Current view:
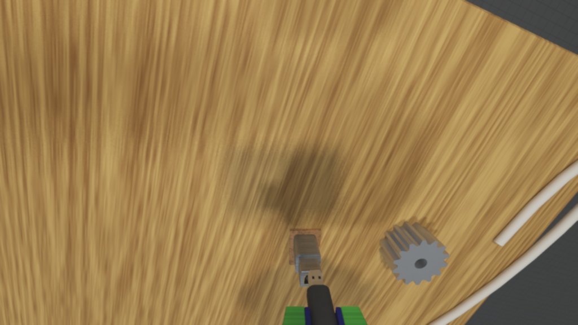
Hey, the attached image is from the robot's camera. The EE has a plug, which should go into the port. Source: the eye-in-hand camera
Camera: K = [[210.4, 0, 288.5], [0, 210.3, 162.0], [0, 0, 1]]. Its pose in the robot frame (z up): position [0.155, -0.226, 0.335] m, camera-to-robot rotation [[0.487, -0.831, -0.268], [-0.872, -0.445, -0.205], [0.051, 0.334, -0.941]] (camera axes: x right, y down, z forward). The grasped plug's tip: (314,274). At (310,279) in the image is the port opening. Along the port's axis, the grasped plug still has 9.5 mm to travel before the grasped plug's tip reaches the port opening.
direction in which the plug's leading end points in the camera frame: [-0.02, -0.31, 0.95]
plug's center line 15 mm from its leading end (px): (318,297)
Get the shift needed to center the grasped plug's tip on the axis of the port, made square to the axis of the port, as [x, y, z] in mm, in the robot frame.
[-12.9, -6.7, 0.0]
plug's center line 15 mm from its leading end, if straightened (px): (319,298)
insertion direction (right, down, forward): [-0.05, -0.33, 0.94]
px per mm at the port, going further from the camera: 1.1
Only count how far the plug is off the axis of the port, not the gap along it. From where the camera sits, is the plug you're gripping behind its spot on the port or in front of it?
In front
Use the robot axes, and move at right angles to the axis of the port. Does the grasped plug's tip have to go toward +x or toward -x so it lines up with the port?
-x
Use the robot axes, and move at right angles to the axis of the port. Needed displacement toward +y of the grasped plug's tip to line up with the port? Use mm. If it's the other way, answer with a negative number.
-7
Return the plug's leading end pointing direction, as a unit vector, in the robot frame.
[-0.01, -0.04, -1.00]
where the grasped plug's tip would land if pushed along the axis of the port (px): (312,261)
